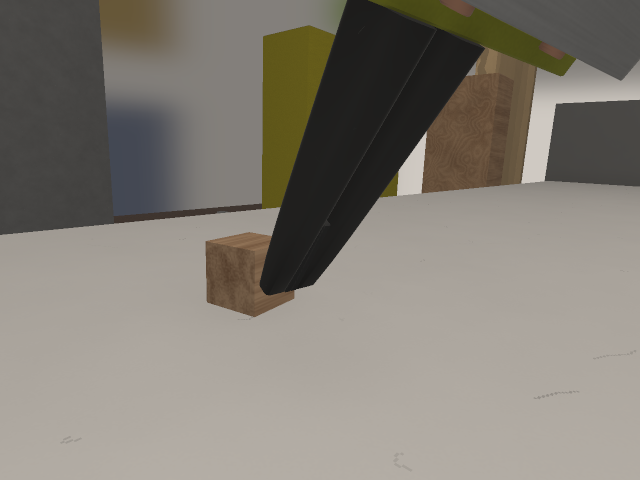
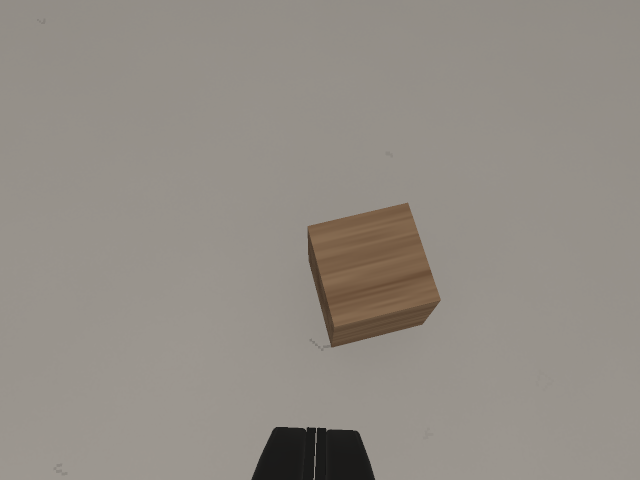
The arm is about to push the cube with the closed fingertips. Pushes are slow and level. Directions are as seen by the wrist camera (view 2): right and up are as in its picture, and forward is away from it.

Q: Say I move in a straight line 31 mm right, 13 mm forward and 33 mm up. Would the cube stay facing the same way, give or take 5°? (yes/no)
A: no

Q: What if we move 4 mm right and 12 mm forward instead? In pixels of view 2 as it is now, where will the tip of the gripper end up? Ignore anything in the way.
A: (334, 419)

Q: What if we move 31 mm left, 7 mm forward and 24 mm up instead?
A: (178, 320)

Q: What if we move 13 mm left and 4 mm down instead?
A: (255, 456)
